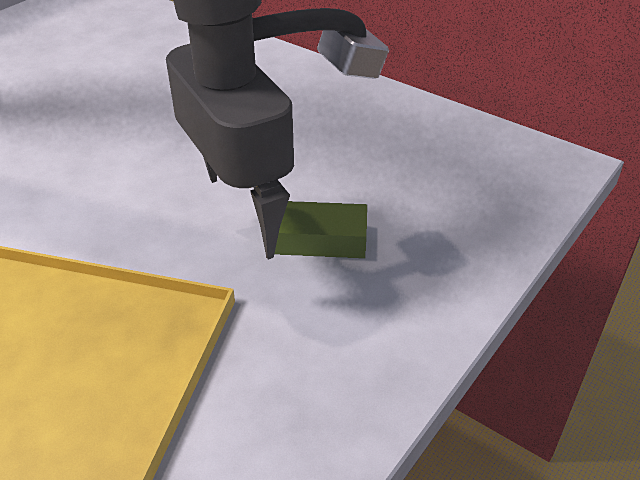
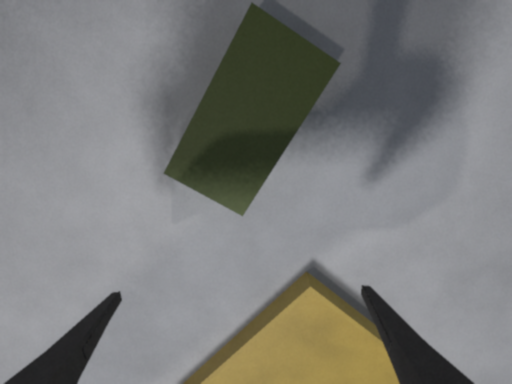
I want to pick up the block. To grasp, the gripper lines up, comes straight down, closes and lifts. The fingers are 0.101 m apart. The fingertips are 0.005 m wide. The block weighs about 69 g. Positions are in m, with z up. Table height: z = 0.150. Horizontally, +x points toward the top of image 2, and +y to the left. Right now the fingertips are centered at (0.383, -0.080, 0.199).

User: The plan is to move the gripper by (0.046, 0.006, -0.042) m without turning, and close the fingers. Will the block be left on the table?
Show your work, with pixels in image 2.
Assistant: Open fingertips: (128, 163) and (332, 157)
Their height above the table: 0.007 m
Way in: clear.
The fingers overlap it by 0.017 m from their tips.
Width at the pads: 0.049 m
Once gripped, the pads press on it about 15° from head-on.
Weight: about 69 g
Center of mass: (247, 118), 0.026 m horizontally from the middle of where it's gripped
The pads can hold that.
Answer: No

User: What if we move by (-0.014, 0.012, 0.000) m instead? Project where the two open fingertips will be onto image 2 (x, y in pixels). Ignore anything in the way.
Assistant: (100, 322) and (330, 316)

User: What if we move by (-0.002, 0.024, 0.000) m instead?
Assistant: (65, 299) and (302, 293)

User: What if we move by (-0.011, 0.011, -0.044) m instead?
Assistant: (136, 260) and (314, 255)
